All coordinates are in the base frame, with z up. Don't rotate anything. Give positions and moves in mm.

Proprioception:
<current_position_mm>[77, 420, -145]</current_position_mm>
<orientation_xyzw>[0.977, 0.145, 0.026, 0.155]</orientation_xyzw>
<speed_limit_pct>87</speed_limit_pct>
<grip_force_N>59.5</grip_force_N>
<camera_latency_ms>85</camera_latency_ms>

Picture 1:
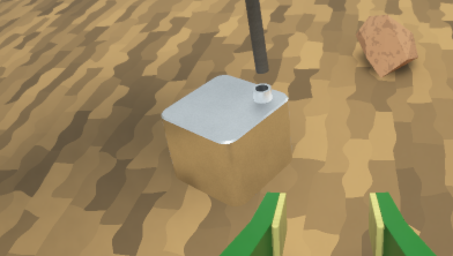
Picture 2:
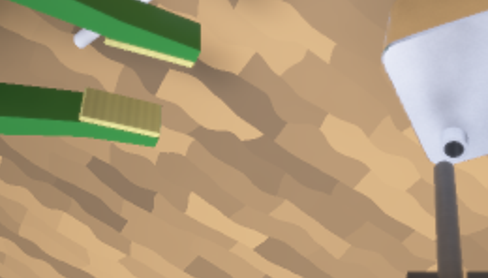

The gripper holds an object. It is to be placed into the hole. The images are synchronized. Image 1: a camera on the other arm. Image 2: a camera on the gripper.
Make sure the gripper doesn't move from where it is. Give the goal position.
[77, 420, -145]
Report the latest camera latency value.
85 ms
